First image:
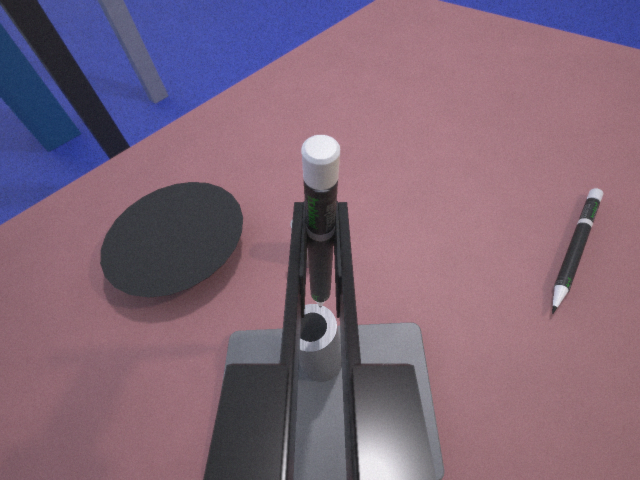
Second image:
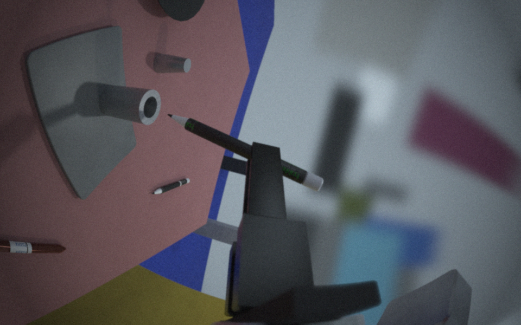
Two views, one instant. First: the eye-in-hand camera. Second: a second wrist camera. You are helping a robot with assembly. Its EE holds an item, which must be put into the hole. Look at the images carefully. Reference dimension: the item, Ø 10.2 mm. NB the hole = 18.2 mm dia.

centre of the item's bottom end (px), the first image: [320, 306]
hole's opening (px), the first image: [311, 326]
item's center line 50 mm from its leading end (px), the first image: [320, 271]
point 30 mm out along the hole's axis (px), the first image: [303, 302]
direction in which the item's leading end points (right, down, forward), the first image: [0.00, 0.48, 0.88]
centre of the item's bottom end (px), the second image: [167, 114]
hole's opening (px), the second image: [150, 107]
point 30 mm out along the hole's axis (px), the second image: [180, 113]
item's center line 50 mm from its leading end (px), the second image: [217, 137]
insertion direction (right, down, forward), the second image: [-0.97, -0.25, 0.05]
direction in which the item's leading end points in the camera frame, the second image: [-0.90, -0.42, 0.11]
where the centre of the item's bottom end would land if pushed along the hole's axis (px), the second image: [155, 111]
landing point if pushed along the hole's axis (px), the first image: [323, 317]
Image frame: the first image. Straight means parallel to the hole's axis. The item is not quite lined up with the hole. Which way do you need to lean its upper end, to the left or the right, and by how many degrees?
To the left, 4°
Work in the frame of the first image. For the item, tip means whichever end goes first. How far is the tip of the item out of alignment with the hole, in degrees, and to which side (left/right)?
4 degrees, left
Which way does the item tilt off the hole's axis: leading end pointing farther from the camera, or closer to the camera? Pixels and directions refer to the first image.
farther
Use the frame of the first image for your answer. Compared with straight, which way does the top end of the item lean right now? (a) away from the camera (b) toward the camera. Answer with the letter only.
b
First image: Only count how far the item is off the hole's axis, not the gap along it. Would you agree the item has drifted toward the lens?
No
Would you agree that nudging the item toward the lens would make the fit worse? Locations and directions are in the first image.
No
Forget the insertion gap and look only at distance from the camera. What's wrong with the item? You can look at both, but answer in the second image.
Too far from the camera.
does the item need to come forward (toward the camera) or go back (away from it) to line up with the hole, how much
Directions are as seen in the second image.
forward, 8 mm
